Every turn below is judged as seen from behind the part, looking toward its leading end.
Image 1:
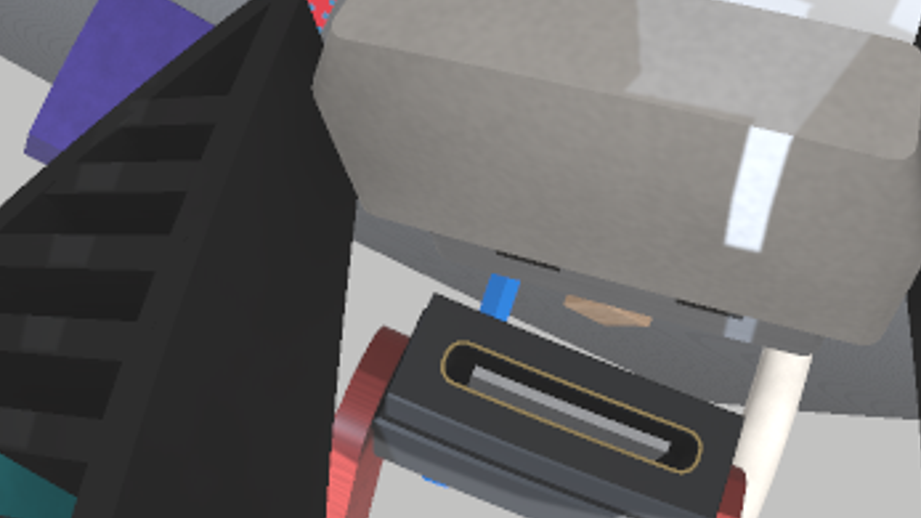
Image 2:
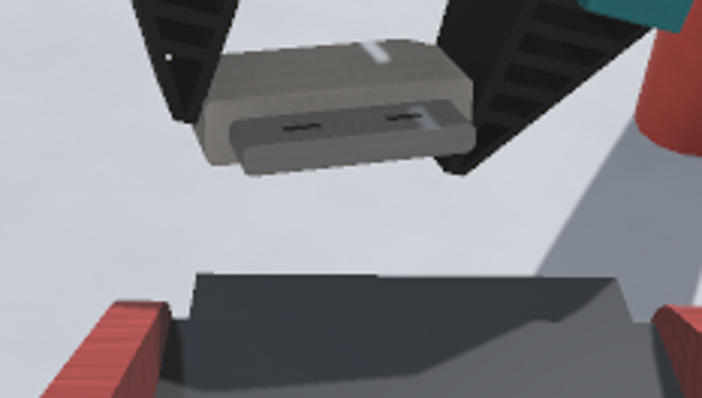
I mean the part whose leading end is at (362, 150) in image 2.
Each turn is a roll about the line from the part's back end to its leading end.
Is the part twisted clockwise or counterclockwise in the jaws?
clockwise
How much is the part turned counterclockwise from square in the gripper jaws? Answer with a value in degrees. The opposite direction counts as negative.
-18
